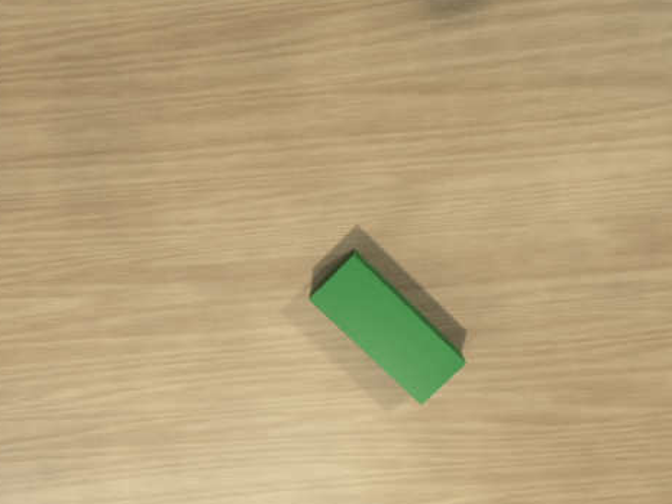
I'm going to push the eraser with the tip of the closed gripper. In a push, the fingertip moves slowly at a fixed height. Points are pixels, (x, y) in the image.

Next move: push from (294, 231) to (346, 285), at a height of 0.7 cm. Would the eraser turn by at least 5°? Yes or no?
No
